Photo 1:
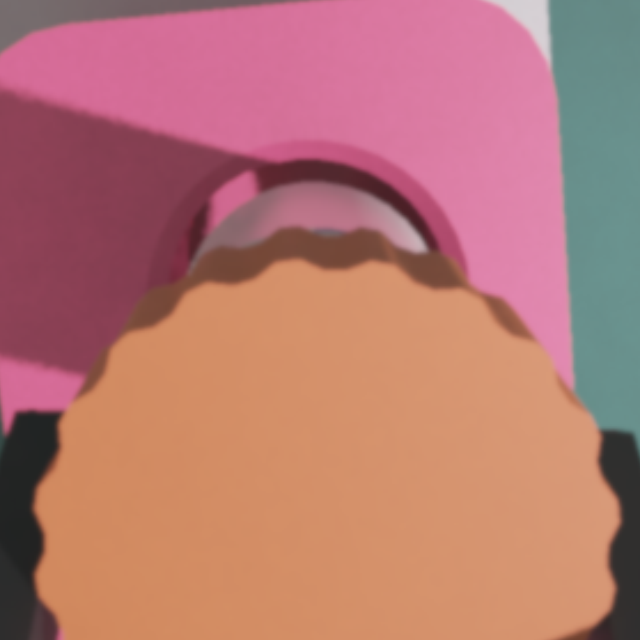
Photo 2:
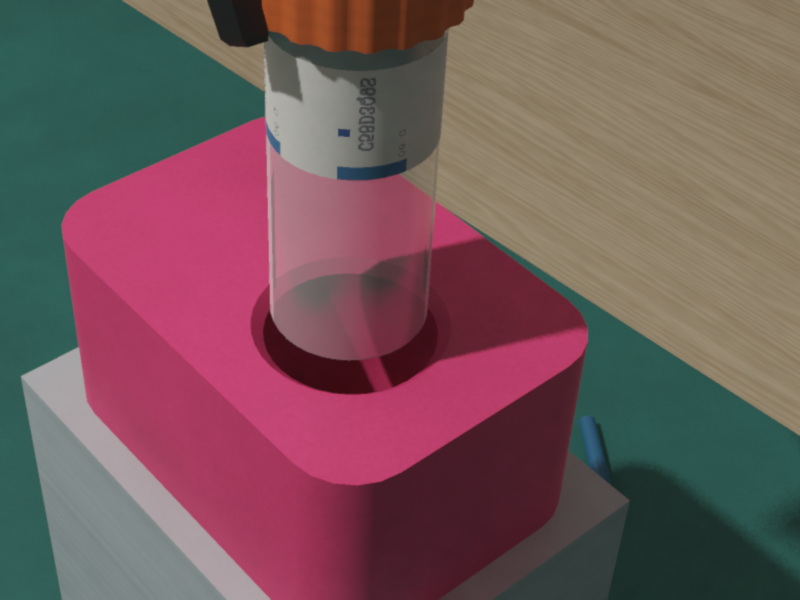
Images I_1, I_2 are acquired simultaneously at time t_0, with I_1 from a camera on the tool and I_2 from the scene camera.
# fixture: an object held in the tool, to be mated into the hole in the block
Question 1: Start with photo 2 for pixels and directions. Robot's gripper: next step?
It's lined up and straight, so slide it straight in.
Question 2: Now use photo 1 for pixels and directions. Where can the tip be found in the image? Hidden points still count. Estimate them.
[312, 310]
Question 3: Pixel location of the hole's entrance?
[308, 303]
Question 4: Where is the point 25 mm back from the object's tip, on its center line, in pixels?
[316, 362]
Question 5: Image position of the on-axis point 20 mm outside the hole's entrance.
[309, 342]
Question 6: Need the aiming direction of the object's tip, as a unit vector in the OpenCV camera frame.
[-0.01, -0.22, 0.98]
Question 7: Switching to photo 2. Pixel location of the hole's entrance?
[350, 322]
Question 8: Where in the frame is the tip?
[348, 309]
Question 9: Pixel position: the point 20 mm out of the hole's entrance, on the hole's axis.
[353, 228]
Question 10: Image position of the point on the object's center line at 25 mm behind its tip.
[352, 187]
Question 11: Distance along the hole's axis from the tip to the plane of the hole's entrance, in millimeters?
3.1 mm
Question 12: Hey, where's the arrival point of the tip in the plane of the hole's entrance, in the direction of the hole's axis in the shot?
[348, 323]
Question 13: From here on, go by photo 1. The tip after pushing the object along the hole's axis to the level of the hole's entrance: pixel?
[312, 304]
